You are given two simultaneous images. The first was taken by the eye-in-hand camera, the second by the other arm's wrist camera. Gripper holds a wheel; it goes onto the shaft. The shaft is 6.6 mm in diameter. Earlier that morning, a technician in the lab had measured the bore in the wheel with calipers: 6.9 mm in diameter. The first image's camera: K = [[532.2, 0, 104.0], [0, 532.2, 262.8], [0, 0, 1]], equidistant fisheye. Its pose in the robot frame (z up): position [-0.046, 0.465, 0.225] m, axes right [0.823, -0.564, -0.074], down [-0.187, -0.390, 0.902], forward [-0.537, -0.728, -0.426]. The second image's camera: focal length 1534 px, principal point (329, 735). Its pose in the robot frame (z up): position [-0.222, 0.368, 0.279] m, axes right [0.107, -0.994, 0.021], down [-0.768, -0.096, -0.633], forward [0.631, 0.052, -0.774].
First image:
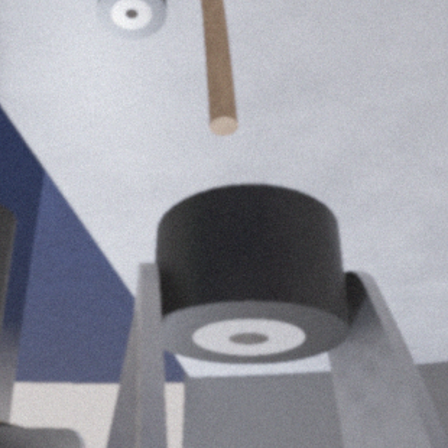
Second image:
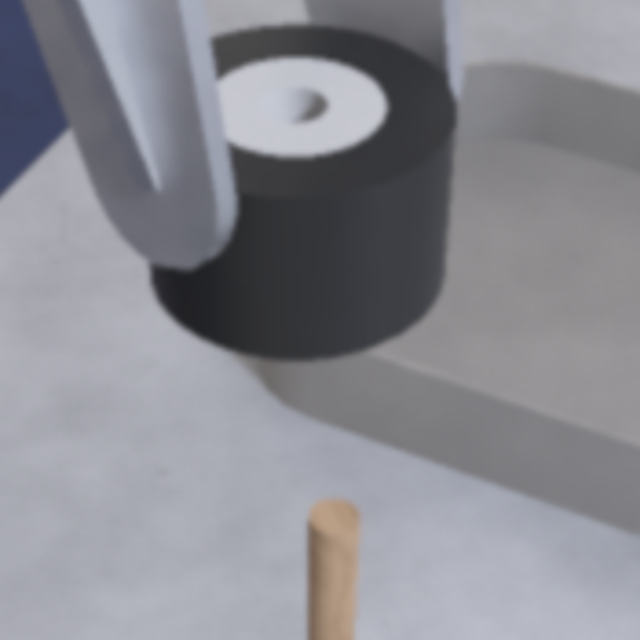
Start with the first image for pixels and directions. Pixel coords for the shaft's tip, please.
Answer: (223, 126)
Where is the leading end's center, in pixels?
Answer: (247, 232)
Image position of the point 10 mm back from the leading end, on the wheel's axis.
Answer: (248, 283)
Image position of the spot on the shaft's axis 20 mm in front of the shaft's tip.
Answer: (228, 202)
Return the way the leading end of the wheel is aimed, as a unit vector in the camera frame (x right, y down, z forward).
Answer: [0.10, -0.90, 0.43]
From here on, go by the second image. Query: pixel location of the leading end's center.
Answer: (297, 272)
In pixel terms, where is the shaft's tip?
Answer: (334, 516)
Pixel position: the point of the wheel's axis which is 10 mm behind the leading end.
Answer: (296, 192)
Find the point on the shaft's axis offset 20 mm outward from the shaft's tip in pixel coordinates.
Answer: (338, 387)
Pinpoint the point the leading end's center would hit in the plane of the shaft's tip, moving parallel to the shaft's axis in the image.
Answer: (296, 482)
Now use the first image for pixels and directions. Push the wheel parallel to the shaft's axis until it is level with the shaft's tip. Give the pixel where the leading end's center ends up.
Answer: (237, 104)
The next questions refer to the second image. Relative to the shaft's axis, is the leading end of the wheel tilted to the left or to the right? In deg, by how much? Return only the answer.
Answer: Right, 1 degree
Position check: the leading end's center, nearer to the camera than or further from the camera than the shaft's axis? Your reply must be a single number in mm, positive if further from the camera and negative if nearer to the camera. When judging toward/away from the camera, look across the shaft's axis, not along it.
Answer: 6
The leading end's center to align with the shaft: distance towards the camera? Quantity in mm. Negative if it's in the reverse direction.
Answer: 6
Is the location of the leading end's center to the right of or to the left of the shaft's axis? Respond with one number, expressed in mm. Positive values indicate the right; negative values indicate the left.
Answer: -5
